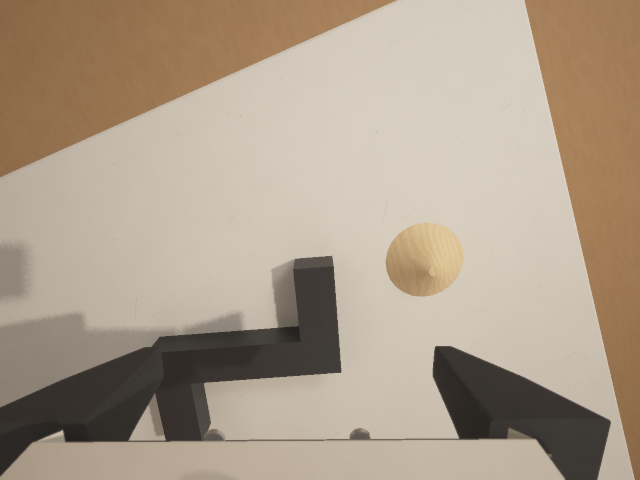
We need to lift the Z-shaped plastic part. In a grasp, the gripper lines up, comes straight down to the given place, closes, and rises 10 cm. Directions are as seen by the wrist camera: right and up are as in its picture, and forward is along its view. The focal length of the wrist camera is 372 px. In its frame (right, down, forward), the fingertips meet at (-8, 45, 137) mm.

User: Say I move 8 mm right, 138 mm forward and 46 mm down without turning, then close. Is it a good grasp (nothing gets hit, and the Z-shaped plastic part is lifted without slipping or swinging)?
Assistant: No.

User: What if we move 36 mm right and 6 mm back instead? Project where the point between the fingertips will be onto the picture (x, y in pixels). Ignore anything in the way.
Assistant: (399, 366)

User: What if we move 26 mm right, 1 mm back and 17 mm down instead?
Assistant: (369, 408)
